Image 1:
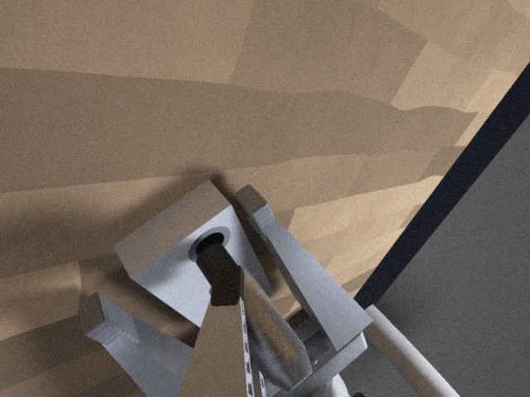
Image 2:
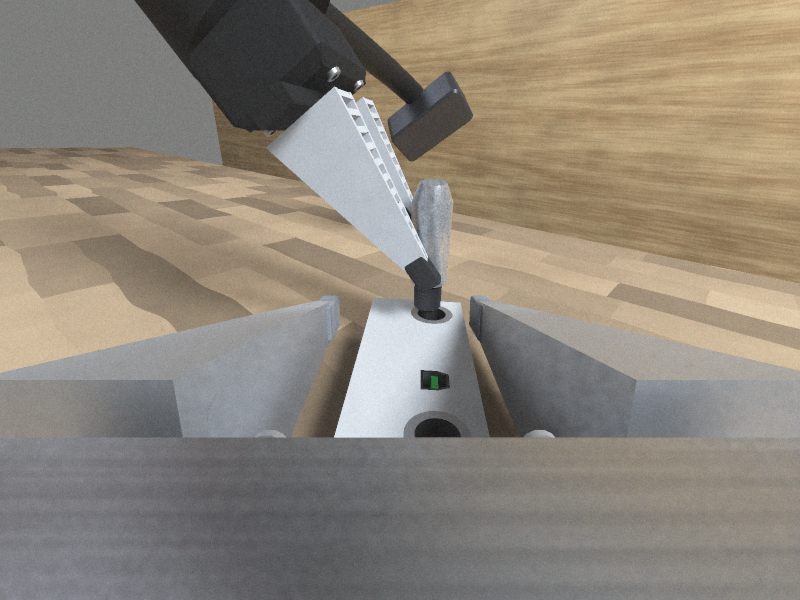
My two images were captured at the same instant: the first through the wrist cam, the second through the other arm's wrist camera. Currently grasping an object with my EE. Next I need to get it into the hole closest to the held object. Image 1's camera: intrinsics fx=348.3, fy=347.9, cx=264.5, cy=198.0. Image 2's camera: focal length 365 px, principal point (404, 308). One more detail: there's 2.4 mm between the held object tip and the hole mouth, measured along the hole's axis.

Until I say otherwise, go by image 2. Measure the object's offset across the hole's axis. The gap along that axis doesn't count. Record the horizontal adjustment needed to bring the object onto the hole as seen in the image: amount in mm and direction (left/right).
2.3 mm right

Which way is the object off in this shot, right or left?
It's off to the left.
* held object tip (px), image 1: (207, 251)
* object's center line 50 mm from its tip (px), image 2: (432, 192)
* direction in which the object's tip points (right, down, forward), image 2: [-0.01, 0.85, 0.53]
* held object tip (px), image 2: (426, 307)
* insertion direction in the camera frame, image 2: [-0.04, 0.89, 0.45]
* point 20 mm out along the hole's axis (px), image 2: (435, 271)
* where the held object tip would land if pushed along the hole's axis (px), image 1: (204, 247)

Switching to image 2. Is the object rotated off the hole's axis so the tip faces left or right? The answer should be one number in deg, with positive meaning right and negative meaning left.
+1

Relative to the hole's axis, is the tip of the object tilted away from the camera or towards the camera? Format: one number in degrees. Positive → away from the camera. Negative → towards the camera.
+6

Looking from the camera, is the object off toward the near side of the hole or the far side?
Far side
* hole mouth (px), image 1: (210, 244)
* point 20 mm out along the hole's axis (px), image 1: (239, 283)
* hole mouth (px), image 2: (431, 313)
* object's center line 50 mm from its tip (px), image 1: (291, 372)
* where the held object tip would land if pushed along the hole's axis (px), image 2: (426, 312)

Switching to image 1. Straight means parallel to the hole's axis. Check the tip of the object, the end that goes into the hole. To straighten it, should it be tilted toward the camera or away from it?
Away from it
